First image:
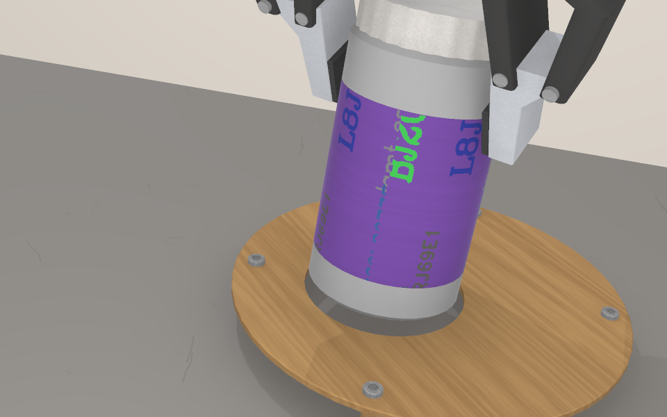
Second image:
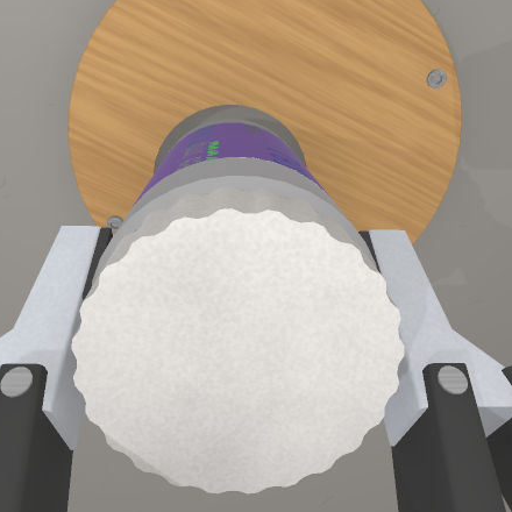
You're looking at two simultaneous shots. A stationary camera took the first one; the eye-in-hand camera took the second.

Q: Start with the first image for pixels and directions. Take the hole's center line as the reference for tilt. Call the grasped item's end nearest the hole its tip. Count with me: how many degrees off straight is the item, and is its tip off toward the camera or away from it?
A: 5.7 degrees, toward the camera.

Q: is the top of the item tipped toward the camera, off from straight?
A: no

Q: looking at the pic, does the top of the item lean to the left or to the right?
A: right

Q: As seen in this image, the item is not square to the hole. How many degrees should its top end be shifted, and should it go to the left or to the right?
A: 2.7 degrees, to the left

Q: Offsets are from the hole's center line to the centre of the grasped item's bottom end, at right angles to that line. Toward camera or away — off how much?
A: 2.4 mm toward the camera.

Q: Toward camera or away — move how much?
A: 2.4 mm away from the camera.

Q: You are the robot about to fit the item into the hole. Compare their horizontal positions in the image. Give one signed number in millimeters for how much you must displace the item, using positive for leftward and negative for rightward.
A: -1.0 mm

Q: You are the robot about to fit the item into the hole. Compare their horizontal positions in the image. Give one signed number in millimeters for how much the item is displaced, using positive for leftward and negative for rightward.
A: +1.0 mm

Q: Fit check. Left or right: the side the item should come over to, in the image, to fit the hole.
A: Right
